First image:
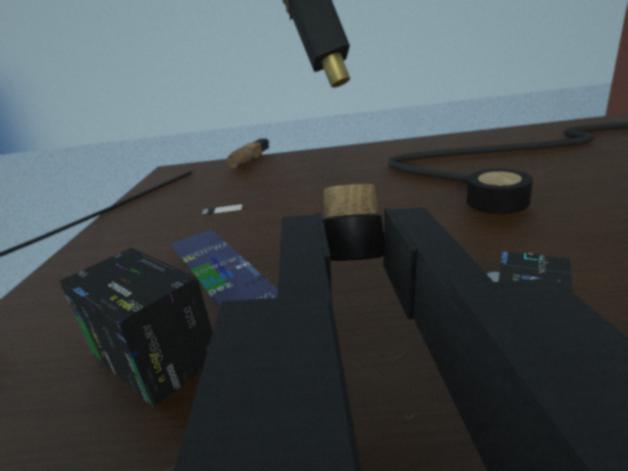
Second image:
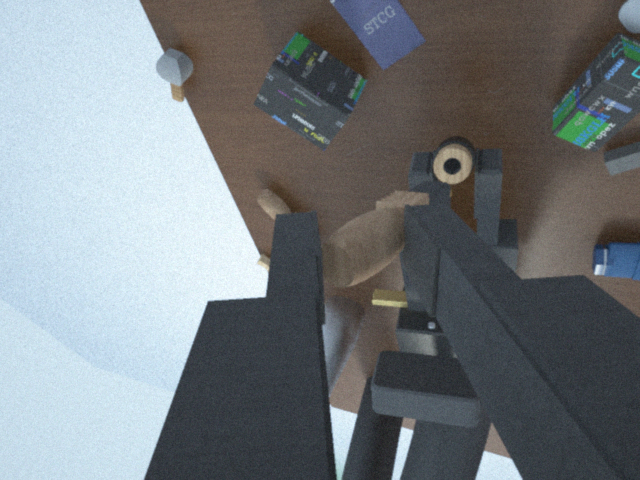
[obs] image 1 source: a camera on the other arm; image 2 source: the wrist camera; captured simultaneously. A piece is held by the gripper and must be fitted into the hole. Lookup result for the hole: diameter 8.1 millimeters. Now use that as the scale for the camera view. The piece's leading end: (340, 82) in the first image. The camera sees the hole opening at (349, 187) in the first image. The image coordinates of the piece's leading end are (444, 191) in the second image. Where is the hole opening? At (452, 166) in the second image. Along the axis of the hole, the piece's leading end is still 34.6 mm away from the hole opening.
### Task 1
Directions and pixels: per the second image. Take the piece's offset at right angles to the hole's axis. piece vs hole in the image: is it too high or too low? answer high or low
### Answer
low
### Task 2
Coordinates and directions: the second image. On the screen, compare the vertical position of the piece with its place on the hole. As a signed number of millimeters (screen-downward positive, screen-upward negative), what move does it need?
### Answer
-2.1 mm
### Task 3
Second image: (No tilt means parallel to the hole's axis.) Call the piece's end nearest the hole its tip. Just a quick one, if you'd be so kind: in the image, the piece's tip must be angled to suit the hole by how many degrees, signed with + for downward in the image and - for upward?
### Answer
+2°
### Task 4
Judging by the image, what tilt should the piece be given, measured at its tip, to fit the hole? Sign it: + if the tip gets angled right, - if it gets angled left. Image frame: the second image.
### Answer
-18°
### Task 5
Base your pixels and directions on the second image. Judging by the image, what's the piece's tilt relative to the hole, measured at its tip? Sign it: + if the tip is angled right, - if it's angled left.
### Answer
18°
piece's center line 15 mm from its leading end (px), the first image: (323, 40)
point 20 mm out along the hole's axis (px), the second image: (448, 177)
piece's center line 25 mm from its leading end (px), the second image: (417, 209)
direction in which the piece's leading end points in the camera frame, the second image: [0.62, -0.36, 0.70]
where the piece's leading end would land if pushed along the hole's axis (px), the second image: (450, 170)
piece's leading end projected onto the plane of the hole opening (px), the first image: (347, 186)
